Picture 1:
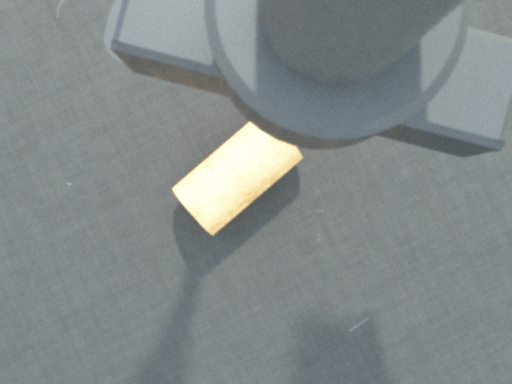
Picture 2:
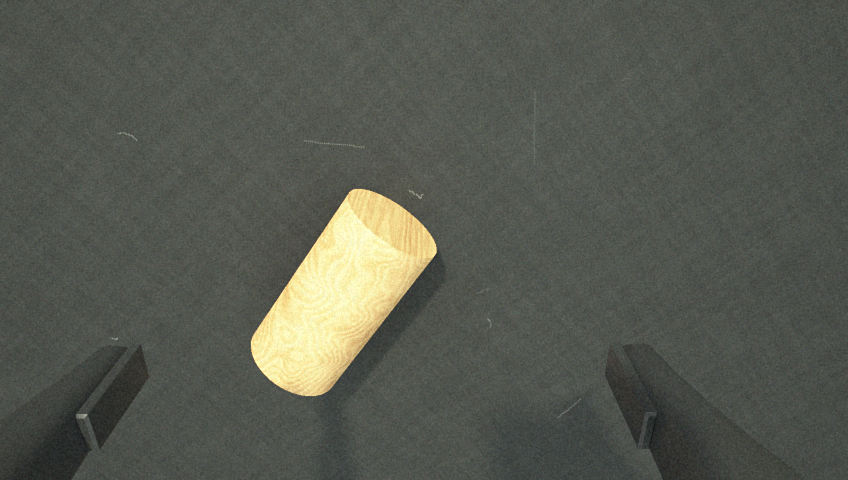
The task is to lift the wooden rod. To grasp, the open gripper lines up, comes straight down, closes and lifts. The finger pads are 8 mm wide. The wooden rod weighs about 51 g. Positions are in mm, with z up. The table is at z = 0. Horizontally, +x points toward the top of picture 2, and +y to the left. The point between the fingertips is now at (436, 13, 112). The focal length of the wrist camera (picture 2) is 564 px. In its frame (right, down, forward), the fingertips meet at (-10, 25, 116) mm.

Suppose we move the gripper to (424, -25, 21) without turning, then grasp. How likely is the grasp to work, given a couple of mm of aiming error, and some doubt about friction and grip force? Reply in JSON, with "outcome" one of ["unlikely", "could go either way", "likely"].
{"outcome": "unlikely"}

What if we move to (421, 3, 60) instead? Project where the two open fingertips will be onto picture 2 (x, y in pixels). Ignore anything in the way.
(265, 294) and (580, 293)

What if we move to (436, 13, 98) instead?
(172, 322) and (588, 320)

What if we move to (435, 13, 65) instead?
(221, 259) and (556, 258)

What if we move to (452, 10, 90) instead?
(185, 245) and (599, 243)

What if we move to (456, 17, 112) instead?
(100, 273) and (598, 271)
